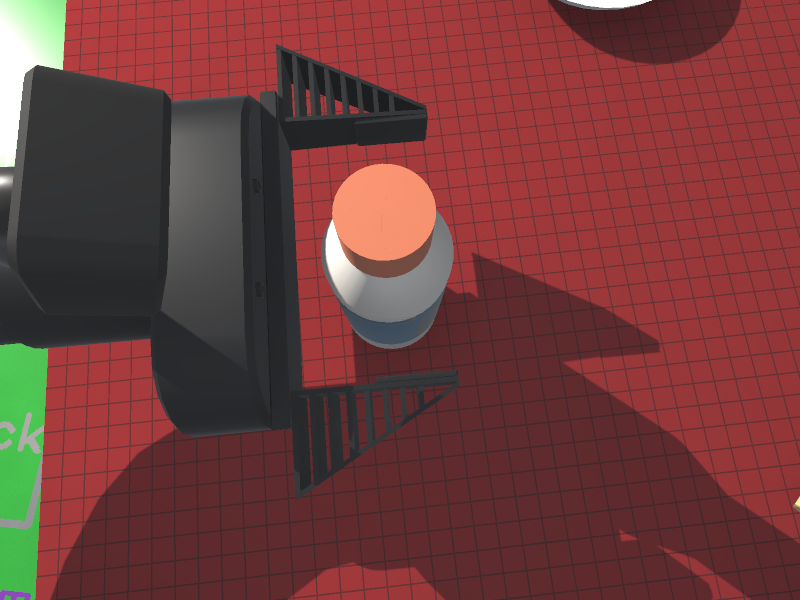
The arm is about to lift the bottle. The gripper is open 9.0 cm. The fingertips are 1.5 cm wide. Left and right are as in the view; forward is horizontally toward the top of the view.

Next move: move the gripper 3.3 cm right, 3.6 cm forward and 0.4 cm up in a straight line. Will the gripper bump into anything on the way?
Yes.
